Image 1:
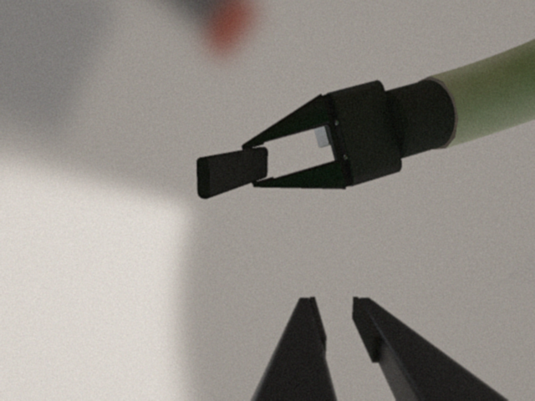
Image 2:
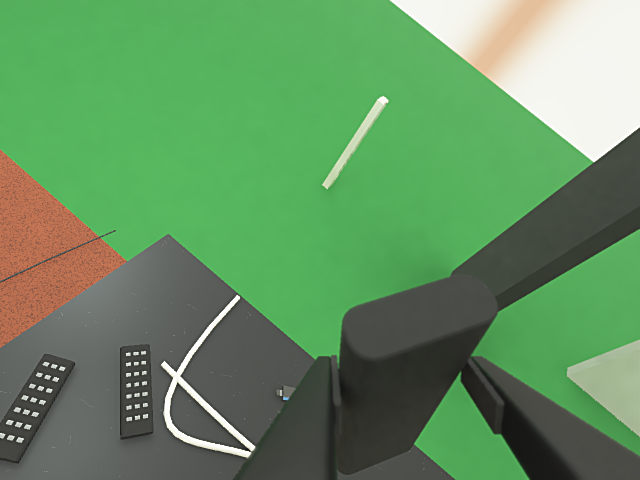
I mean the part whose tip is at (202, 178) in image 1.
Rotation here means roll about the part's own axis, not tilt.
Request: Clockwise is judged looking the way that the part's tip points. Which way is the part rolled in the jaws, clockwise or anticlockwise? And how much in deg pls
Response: 19.4° anticlockwise

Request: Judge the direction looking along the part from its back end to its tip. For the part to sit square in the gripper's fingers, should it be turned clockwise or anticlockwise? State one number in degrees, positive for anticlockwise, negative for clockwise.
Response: -19.4

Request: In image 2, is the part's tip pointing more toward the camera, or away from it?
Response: away
